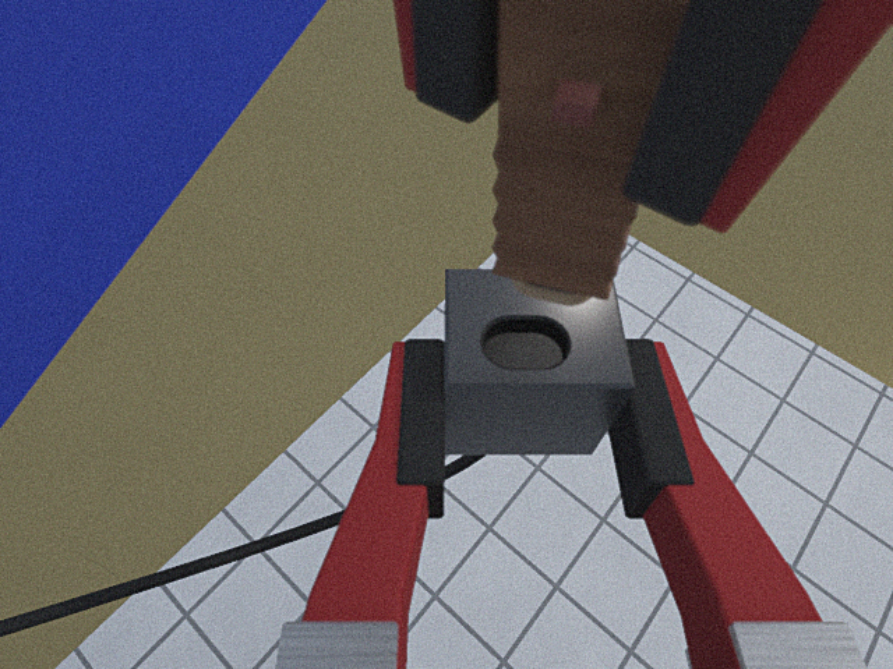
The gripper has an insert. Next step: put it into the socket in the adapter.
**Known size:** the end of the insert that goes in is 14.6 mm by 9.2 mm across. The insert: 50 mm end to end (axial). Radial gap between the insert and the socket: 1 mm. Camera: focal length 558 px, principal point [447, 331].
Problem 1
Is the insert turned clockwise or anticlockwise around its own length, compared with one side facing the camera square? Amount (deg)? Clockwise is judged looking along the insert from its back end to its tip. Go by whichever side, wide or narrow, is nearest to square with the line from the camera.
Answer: 6 deg clockwise

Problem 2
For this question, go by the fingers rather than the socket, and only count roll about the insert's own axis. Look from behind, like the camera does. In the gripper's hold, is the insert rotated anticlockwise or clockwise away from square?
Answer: It's rotated anticlockwise by 17 degrees.

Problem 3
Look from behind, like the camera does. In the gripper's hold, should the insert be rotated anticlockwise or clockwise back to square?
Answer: It should be rotated clockwise by 17 degrees.

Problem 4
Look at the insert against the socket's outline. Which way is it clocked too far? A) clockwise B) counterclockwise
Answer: A

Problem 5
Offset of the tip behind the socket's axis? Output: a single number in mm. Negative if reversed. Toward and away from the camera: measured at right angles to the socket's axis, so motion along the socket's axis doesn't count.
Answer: 0.9

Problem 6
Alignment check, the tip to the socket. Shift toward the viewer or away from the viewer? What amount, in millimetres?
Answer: 0.9 mm toward

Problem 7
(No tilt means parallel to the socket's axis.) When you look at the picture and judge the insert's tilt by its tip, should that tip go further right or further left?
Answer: The tip should go further left.

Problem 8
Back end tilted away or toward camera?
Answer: toward

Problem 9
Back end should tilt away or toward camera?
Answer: away

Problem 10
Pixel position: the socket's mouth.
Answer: [525, 341]

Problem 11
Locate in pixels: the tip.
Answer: [553, 280]

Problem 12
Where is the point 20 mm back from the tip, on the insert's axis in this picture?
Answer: [567, 195]

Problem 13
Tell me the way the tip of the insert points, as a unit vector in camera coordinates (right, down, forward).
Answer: [0.07, 0.50, 0.86]

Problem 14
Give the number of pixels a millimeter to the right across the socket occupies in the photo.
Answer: 5.1

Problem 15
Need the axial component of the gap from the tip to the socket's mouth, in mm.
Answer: 19.7

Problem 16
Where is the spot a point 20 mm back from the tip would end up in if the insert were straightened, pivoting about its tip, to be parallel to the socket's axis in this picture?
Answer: [576, 191]

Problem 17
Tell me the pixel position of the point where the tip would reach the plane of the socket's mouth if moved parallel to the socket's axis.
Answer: [537, 340]
